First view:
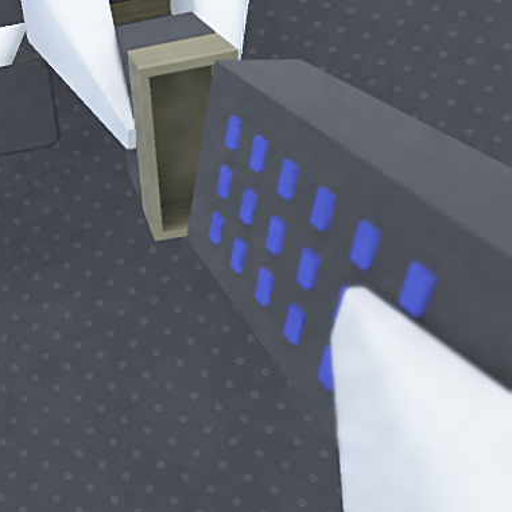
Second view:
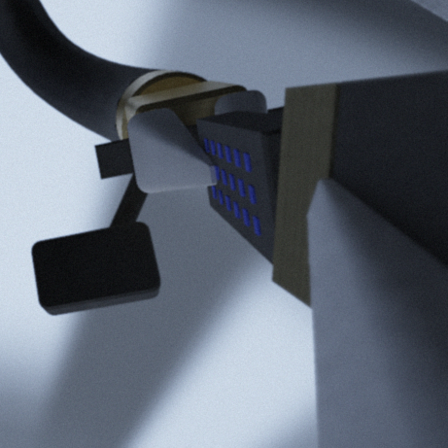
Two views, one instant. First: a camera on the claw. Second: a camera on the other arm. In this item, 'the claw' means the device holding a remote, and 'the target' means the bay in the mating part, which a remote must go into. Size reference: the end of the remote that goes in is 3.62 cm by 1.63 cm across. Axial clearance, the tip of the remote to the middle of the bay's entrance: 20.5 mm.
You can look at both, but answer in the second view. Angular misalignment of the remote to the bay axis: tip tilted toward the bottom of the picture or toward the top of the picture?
Down
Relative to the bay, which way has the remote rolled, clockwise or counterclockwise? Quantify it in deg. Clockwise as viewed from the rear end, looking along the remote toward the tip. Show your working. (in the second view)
Across its tip, its midline runs from x=296, y=130 to x=314, y=264
Matched to the bay, that would run from x=312, y=128 to x=299, y=265
So it's rolled about 12° clockwise
Final answer: Clockwise, 12 deg
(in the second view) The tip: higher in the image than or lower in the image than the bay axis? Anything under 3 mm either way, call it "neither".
Lower
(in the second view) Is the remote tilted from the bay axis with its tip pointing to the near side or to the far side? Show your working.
Tip at x=305, y=198
50 mm back along its center line: x=252, y=173
If it were straight, that would be at x=236, y=177
The difference has a component of 13.3 px to the far side
At about 2.98 px/mm, that's 13.3 / 2.98 = 4.5 mm
Its rear end leans asin(4.5 / 50) = 5° that way, so its tip points to the near side
Final answer: Near side
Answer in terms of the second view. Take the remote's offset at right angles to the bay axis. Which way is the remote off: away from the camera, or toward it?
away
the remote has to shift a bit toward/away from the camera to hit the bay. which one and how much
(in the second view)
toward, 6.3 mm
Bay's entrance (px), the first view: x=194, y=151
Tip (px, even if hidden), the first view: x=238, y=152
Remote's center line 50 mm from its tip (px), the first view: x=356, y=258
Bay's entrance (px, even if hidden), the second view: x=327, y=187
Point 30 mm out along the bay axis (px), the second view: x=271, y=173
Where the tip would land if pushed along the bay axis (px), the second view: x=349, y=212
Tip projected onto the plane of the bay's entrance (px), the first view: x=216, y=123
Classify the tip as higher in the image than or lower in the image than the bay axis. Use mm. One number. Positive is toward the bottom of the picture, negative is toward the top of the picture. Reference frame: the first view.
-6.3
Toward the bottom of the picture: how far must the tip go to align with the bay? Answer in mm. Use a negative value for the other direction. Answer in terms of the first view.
+6.3
